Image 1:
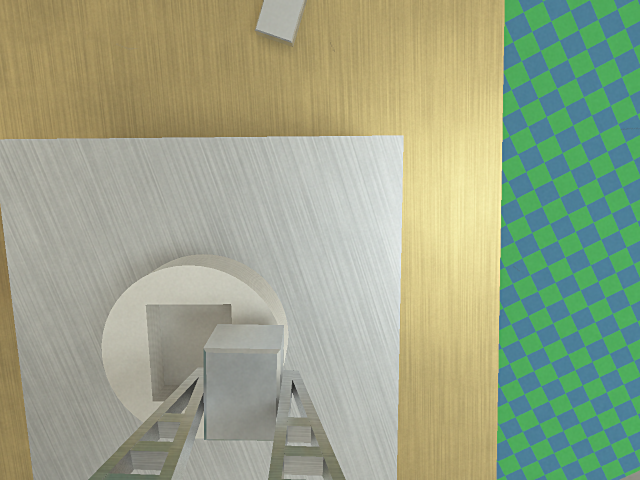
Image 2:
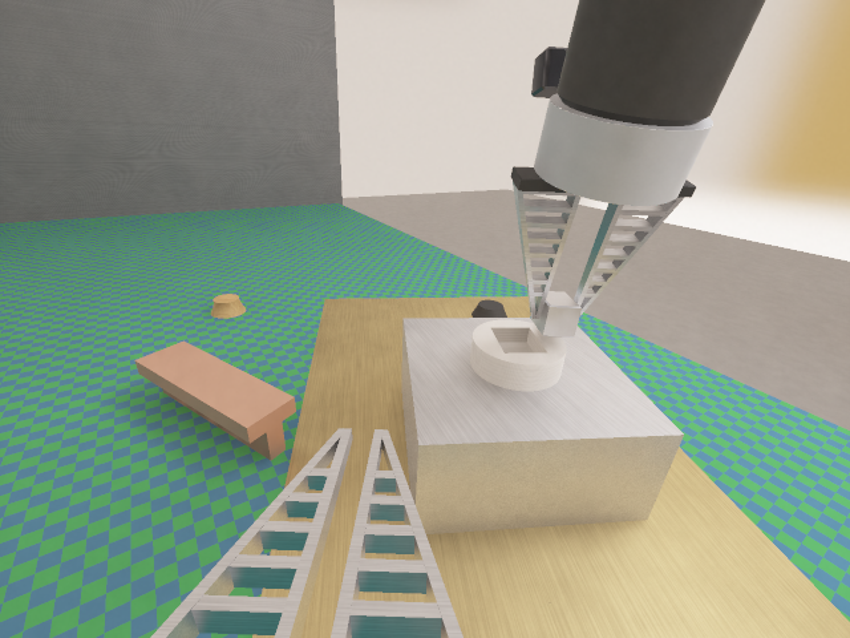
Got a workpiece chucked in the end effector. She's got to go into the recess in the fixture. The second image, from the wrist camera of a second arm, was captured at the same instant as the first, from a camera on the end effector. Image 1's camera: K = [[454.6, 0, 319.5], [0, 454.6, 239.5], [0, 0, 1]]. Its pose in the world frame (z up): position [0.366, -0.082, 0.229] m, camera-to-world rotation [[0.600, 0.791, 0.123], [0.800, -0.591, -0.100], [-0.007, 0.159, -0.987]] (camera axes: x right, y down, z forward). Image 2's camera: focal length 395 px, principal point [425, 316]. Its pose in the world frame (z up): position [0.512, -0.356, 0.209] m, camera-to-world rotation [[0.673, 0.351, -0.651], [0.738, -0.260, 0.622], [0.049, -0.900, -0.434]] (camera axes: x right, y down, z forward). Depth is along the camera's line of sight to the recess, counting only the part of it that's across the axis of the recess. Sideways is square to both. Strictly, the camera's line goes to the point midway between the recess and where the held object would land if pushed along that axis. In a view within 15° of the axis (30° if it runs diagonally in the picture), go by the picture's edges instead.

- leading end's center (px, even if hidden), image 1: [250, 364]
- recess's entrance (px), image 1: [191, 353]
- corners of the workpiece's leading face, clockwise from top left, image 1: [221, 325], [281, 327], [279, 401], [221, 400]
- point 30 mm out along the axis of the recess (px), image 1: [158, 399]
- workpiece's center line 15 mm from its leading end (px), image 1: [244, 386]
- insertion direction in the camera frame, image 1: [0.01, -0.16, 0.99]
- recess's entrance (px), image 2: [517, 339]
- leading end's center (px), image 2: [550, 328]
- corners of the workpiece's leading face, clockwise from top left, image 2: [531, 319], [557, 320], [571, 337], [543, 336]
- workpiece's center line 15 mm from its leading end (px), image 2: [555, 307]
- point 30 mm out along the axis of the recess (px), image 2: [524, 297]
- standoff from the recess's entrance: 8.3 mm
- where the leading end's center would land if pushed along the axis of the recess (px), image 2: [548, 339]
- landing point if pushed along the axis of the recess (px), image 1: [254, 353]
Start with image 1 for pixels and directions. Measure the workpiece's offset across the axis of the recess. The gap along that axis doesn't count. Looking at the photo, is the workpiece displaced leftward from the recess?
No
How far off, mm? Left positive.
-18.5 mm
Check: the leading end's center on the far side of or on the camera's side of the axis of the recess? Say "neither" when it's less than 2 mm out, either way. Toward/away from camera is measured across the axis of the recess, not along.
camera's side
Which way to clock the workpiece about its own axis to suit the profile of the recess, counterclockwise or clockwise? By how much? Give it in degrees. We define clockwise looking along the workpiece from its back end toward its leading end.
2 degrees counterclockwise
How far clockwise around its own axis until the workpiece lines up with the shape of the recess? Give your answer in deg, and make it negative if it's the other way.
-2
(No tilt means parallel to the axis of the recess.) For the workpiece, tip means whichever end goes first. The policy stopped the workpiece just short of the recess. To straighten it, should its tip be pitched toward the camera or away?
Its tip should be pitched toward the camera.
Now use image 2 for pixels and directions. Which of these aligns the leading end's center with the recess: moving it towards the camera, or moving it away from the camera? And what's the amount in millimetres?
8.8 mm towards
